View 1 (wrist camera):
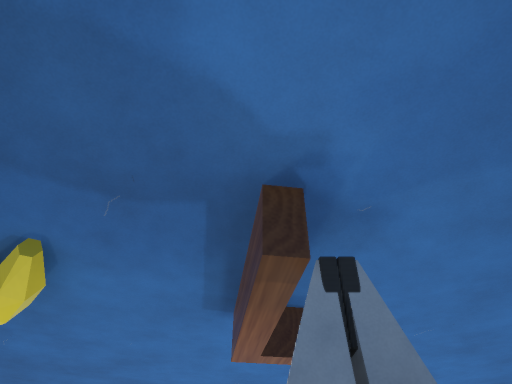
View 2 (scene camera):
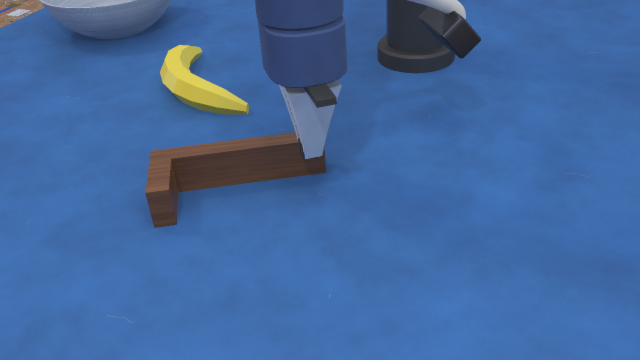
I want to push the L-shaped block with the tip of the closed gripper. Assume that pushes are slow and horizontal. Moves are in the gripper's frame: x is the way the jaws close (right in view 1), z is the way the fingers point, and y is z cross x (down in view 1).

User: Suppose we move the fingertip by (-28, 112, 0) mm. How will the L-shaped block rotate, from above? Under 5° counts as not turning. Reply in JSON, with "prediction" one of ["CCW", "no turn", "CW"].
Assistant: {"prediction": "no turn"}

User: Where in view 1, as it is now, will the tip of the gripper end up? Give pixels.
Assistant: (263, 348)

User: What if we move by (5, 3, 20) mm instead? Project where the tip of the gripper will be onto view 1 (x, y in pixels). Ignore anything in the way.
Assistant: (338, 229)

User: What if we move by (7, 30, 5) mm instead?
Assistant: (336, 287)
